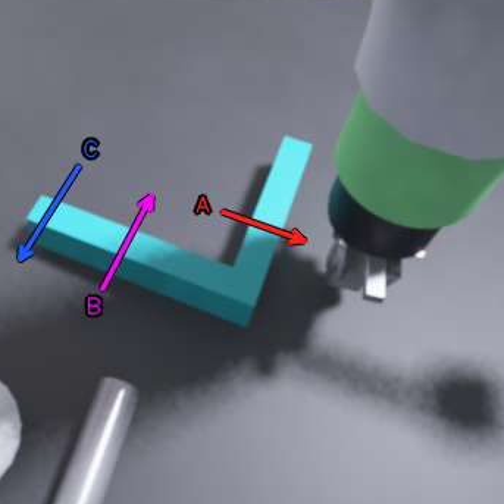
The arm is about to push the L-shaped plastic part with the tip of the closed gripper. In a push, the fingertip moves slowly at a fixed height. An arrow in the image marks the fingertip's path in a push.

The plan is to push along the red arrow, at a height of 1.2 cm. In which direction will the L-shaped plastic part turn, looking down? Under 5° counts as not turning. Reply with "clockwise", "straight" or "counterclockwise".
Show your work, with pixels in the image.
The push goes from [223, 211] to [303, 240].
In the image, it goes mostly right.
The center of mass is at [199, 240].
The push's line passes above the center of mass.
Pushing right, above the center of mass, turns it clockwise.
Answer: clockwise
